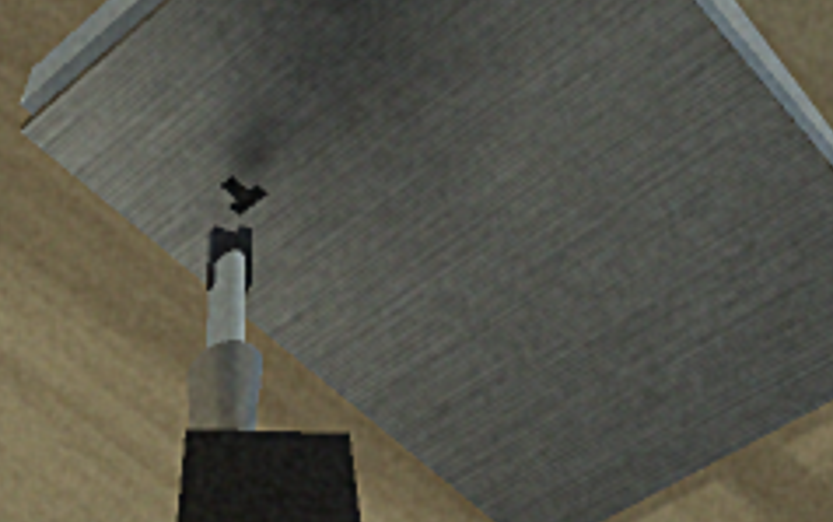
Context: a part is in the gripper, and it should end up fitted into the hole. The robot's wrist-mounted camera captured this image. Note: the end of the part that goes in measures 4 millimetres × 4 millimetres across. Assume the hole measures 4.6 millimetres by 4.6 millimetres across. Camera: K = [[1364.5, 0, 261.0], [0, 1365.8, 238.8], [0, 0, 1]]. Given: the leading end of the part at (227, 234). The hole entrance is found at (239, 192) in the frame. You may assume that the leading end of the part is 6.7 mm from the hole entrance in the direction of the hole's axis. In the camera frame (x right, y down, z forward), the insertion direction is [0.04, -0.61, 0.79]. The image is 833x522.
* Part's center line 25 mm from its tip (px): (223, 416)
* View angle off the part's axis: 44°
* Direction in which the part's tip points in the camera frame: [0.00, -0.70, 0.71]
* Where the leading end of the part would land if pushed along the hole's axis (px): (231, 198)

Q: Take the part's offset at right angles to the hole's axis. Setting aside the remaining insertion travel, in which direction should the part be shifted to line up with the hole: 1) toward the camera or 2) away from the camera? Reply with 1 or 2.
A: 1

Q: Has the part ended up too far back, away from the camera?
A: Yes

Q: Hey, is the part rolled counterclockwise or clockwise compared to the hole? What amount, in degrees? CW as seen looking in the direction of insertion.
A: Hard to tell from this view: probably between 2° clockwise and 27° counterclockwise. I'd look again from closer, or from another side.

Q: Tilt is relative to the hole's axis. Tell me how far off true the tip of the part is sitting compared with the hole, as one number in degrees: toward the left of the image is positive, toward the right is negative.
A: 3°

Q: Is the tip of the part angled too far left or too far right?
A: Too far left

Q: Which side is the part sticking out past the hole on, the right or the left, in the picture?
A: left

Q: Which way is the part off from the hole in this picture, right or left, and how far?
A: Left, 0.9 mm

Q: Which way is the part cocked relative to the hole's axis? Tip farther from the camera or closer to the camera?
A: Closer

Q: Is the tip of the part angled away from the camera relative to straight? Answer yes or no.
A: no
